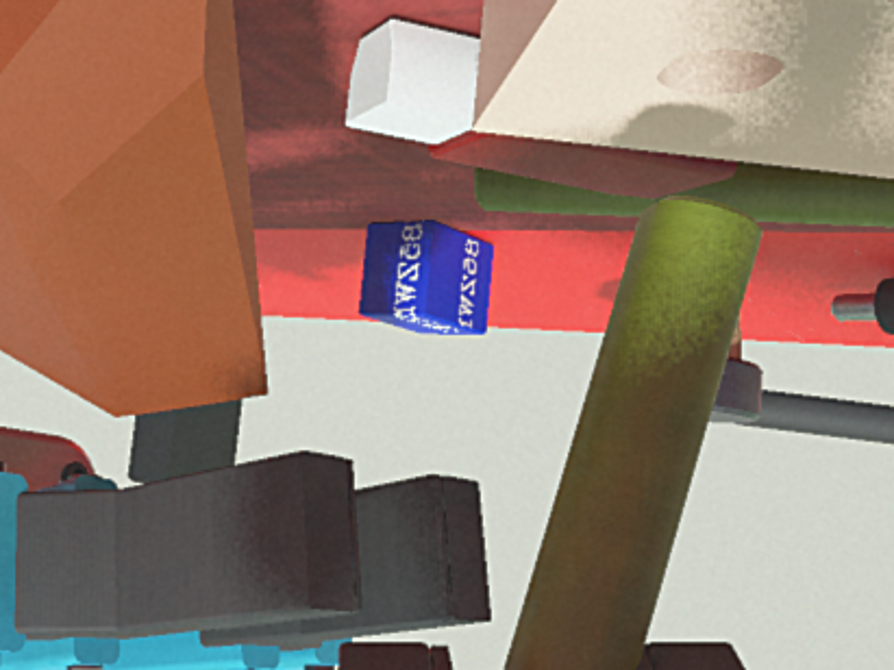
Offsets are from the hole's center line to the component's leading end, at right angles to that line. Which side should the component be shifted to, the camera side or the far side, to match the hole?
The far side, 2.0 mm.
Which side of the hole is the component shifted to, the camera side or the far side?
The camera side, 2.0 mm.
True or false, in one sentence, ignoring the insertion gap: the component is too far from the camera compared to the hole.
False, it is not too far from the camera.
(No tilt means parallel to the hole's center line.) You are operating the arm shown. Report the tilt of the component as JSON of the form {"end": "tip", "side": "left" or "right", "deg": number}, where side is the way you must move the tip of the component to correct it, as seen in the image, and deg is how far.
{"end": "tip", "side": "left", "deg": 11}
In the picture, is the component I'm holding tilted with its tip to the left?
No
